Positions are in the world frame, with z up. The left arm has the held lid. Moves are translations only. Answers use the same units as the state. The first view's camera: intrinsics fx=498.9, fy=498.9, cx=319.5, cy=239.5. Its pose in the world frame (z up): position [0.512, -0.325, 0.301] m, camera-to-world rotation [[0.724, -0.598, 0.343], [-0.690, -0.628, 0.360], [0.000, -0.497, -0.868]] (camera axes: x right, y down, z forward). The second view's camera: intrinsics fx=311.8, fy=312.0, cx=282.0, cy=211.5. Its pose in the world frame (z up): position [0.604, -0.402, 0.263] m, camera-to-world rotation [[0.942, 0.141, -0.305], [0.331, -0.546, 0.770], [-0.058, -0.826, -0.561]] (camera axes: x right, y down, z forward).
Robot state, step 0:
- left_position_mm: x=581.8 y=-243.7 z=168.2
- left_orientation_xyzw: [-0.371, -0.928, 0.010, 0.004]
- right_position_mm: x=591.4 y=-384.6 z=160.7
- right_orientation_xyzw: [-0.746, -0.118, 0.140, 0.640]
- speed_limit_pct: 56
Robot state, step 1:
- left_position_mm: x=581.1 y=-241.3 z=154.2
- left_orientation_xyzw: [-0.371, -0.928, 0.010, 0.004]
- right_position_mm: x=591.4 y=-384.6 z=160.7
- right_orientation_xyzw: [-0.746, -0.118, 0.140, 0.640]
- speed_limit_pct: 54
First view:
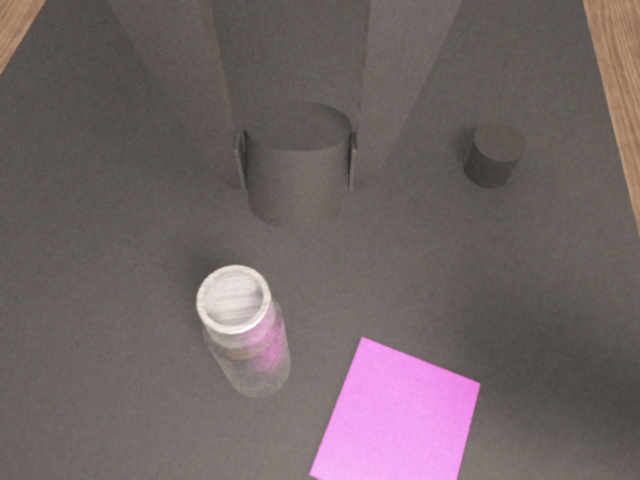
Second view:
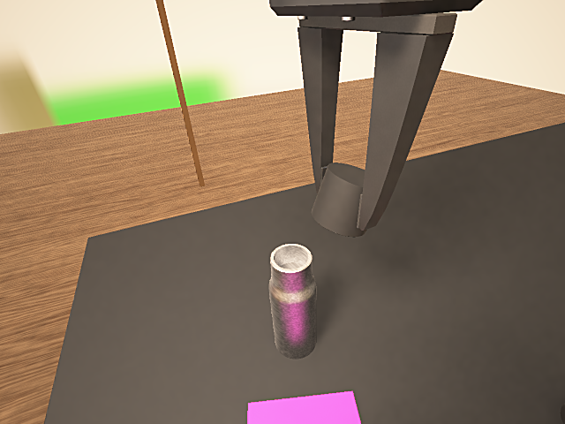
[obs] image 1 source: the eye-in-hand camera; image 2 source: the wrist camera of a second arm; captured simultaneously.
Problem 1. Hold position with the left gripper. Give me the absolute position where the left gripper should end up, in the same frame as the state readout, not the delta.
x=581.1 y=-241.3 z=154.2

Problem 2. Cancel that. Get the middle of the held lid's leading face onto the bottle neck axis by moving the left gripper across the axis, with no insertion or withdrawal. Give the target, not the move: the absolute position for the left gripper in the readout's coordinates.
x=546.4 y=-236.9 z=154.2
